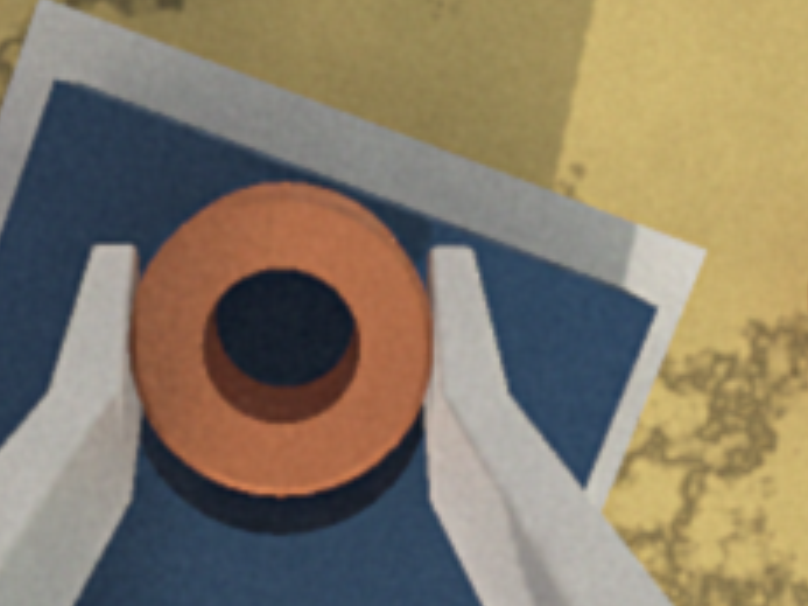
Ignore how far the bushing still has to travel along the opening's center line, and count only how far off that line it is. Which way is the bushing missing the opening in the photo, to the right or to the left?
It's missing it to the right.
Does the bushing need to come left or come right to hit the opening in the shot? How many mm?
Left, 0.8 mm
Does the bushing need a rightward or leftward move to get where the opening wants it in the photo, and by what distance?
Leftward, 0.8 mm
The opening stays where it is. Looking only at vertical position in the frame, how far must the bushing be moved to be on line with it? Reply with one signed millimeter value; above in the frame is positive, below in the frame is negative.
-9.6 mm
